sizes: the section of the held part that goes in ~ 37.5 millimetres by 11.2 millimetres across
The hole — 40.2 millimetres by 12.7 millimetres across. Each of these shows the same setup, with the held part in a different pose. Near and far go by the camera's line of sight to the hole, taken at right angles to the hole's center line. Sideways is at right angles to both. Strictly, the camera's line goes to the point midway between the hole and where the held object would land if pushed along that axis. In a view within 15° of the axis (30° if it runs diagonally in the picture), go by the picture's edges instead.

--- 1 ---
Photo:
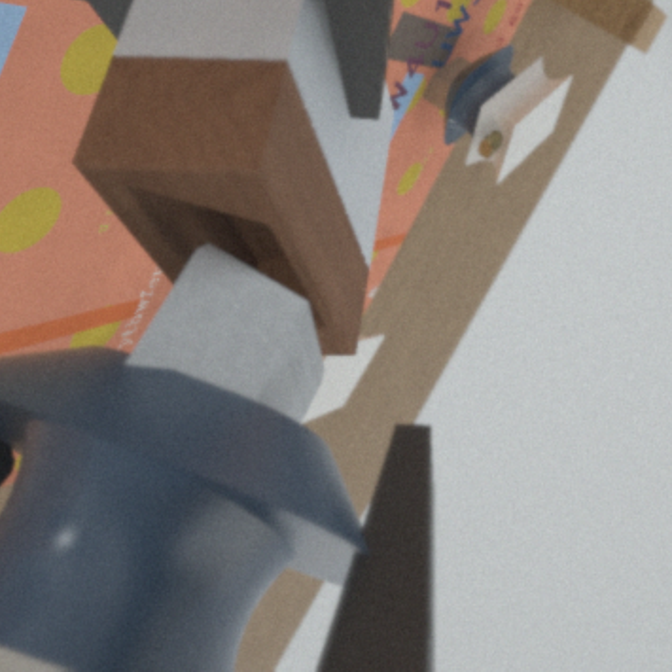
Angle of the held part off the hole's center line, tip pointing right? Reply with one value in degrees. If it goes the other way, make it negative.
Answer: 16

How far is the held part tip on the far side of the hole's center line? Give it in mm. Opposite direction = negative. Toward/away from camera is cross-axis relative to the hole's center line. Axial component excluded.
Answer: 3.2

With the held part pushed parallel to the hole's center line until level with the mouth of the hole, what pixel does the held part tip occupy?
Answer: (282, 298)

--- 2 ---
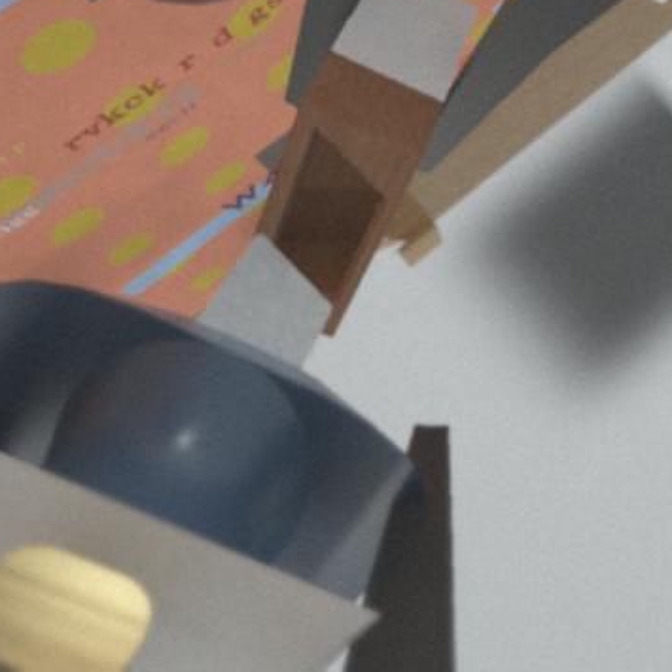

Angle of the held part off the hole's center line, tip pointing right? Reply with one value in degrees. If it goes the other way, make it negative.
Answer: 5

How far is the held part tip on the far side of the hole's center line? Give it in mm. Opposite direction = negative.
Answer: -9.3

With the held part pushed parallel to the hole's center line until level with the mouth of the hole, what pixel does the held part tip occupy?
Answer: (332, 197)

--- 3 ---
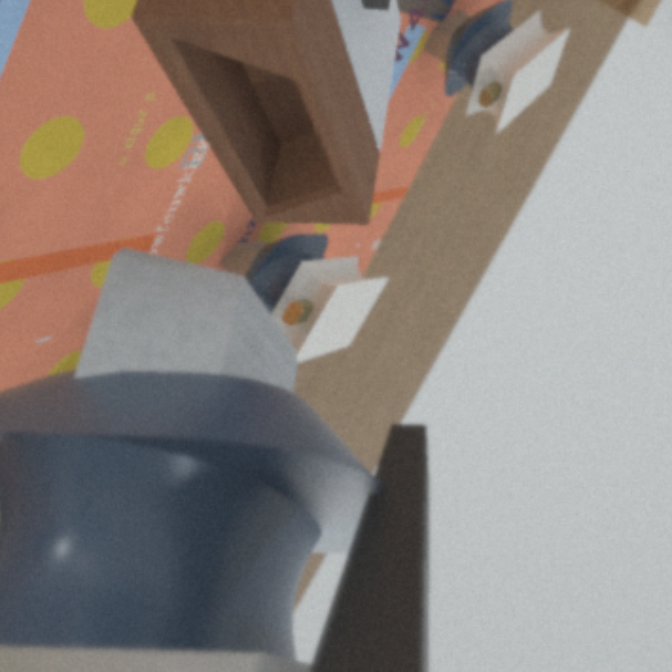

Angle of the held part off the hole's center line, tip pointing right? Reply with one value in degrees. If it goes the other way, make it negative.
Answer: 0

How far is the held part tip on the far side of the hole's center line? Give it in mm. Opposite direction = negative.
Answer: 0.0

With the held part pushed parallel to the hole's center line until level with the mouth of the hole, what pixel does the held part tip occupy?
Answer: (269, 140)

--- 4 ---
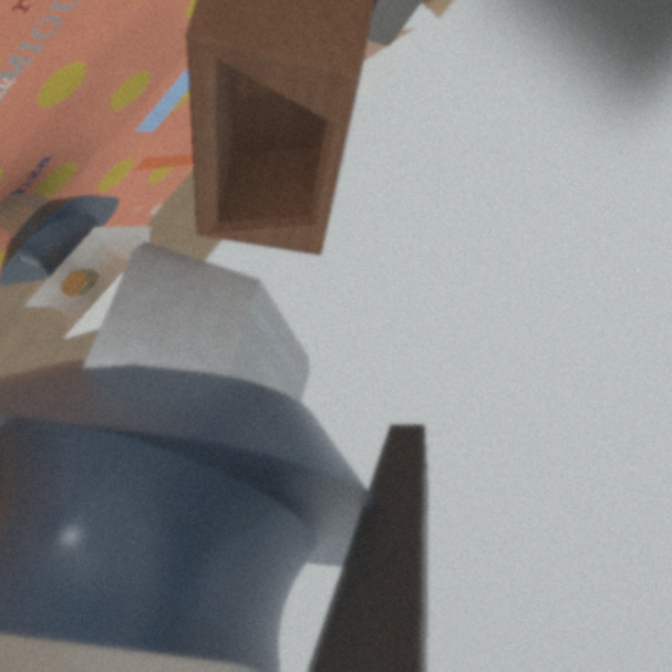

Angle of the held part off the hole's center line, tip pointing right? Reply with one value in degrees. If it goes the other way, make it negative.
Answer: 5

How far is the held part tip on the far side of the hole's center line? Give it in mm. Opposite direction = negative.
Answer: 3.6

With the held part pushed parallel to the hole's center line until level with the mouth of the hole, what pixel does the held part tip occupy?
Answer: (274, 183)

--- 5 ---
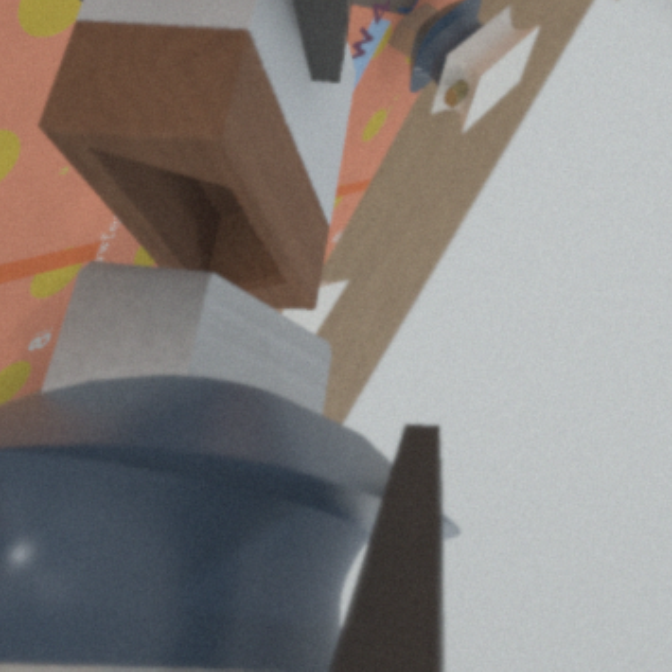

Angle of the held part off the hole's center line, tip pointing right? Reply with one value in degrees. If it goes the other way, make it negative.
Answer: 0

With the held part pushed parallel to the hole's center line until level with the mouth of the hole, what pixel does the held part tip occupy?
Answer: (253, 247)
